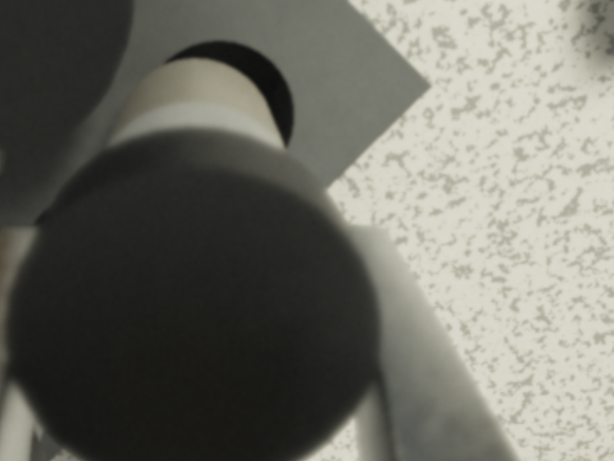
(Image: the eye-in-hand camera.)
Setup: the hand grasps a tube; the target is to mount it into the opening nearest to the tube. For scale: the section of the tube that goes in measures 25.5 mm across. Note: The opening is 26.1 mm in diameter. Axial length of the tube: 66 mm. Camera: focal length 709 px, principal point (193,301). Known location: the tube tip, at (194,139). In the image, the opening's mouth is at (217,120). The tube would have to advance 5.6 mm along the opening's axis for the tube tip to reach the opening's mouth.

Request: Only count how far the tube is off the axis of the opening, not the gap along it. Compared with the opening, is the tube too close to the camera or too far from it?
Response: Too far
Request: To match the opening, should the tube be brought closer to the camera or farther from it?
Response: Closer
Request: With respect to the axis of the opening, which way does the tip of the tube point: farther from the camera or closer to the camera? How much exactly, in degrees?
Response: Farther, 3.7°
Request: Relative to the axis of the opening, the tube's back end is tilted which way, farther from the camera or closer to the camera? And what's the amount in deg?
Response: Closer, 3.7°
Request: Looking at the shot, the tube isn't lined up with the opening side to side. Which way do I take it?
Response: Right
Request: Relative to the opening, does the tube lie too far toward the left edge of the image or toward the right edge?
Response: It lies too far toward the left edge.
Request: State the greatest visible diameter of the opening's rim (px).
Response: 154 px
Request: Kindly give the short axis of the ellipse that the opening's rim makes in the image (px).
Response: 151 px
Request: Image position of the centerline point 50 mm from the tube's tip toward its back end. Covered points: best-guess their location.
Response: (193,268)
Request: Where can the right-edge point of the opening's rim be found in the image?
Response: (294,116)
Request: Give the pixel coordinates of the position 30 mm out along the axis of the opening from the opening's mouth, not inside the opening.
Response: (224,188)
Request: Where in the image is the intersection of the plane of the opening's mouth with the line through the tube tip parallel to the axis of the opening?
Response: (194,128)
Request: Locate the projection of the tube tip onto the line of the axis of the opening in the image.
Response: (218,130)
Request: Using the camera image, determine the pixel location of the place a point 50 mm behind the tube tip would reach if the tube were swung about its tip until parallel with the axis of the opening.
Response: (195,295)
